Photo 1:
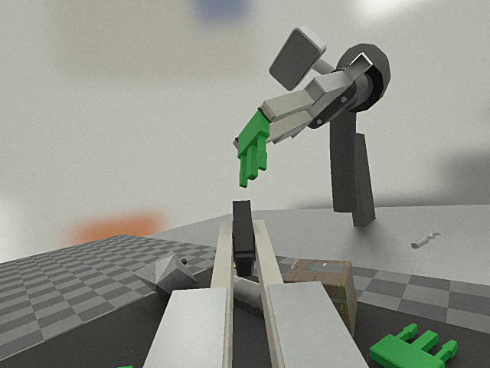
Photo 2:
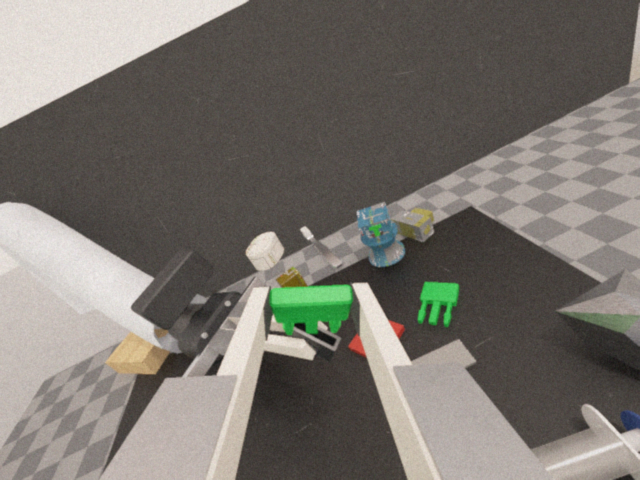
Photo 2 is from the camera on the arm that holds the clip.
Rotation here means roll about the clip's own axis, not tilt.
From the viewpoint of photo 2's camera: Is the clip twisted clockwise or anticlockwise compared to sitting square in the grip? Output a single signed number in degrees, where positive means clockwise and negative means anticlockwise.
0.0
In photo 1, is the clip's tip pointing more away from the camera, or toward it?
toward
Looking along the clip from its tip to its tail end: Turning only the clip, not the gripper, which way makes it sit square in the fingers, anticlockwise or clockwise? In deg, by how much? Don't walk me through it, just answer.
0.0 deg
